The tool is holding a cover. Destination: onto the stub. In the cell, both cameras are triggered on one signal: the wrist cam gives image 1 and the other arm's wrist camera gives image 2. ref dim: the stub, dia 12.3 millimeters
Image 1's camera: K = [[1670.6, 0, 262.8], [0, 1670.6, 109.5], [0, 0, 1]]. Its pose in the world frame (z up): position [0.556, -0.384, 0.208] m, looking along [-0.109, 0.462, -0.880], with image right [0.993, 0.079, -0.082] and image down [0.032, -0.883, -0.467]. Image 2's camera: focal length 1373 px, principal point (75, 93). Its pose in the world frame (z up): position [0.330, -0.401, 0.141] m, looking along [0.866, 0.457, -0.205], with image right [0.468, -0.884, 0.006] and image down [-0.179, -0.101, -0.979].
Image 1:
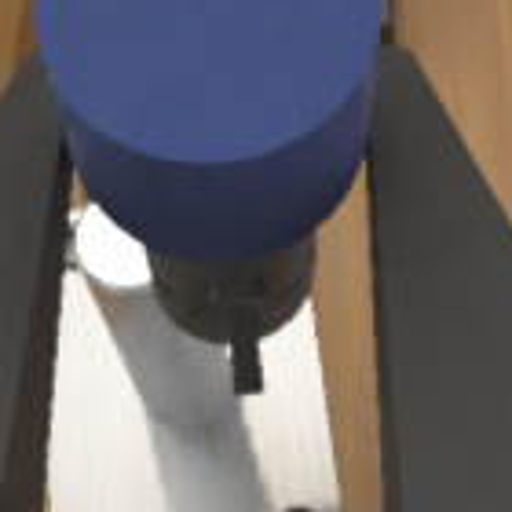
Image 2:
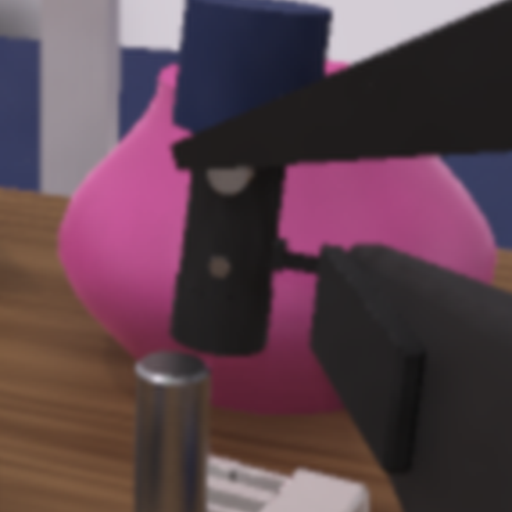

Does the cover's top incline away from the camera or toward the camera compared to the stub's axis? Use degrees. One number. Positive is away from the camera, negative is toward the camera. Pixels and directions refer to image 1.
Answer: -5
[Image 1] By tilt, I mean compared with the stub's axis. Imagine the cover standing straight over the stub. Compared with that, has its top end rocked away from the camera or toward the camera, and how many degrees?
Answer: Toward the camera, 5 degrees.
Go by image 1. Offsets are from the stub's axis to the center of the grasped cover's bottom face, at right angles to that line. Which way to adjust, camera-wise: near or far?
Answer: Far.
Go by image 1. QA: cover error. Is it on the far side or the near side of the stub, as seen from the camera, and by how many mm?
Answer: Near side, 7 mm
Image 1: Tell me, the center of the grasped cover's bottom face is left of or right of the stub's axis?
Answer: Right
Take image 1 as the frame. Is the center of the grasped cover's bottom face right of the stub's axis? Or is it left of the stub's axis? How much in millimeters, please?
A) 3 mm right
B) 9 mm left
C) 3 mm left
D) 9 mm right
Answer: D
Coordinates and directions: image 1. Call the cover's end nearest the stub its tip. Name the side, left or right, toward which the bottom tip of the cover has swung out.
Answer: left
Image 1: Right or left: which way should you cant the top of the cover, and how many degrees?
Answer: Left, 3 degrees
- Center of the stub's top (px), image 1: (130, 235)
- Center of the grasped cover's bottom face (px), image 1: (232, 266)
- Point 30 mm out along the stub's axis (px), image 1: (77, 95)
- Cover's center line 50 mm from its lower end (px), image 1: (211, 46)
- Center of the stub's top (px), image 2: (173, 364)
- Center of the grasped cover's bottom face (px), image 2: (217, 339)
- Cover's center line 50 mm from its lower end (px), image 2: (253, 45)
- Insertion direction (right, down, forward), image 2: [-0.01, 0.98, 0.21]
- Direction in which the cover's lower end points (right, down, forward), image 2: [-0.10, 0.98, 0.17]
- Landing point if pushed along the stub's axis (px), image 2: (217, 345)
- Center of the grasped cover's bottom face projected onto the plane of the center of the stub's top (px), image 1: (233, 269)
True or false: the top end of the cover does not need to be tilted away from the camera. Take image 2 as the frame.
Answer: True
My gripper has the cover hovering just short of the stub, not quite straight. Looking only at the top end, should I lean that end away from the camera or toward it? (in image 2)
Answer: Toward the camera.
